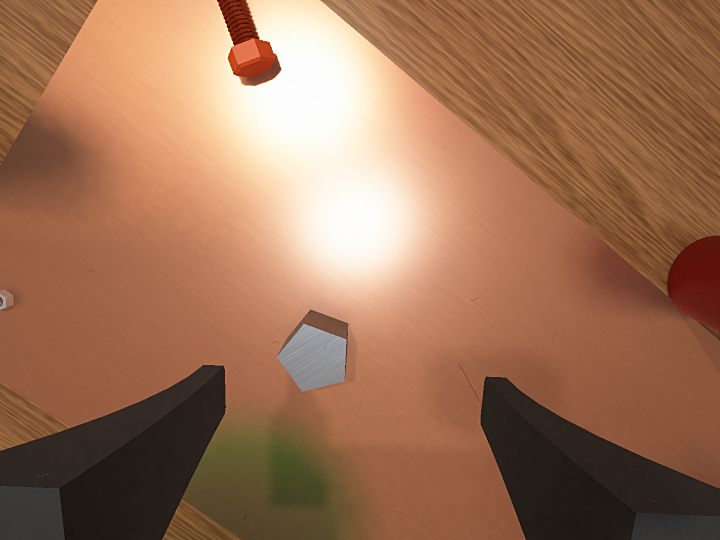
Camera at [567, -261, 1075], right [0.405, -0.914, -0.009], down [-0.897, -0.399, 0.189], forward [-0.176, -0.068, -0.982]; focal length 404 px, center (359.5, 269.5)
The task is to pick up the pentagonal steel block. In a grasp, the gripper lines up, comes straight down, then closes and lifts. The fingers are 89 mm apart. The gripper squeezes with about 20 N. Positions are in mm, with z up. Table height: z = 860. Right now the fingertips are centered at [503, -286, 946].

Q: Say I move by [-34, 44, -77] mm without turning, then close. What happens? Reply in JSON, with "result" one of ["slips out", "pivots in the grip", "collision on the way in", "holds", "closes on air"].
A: {"result": "collision on the way in"}

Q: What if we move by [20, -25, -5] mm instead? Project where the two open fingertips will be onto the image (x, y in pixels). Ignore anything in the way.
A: [314, 361] and [566, 371]

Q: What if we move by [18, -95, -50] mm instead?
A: [459, 382] and [647, 390]

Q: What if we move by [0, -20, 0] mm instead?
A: [277, 409] and [532, 420]

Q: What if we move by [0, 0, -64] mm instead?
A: [268, 328] and [445, 335]
